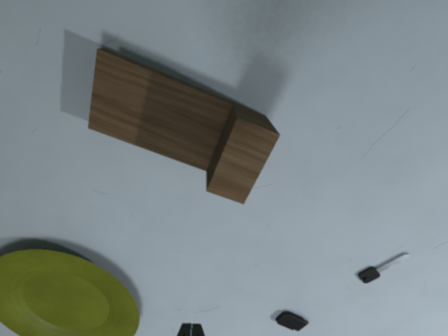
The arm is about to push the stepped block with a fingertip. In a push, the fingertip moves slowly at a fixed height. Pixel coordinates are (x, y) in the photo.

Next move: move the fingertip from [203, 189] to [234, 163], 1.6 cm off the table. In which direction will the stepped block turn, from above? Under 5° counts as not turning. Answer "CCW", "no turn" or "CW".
CCW
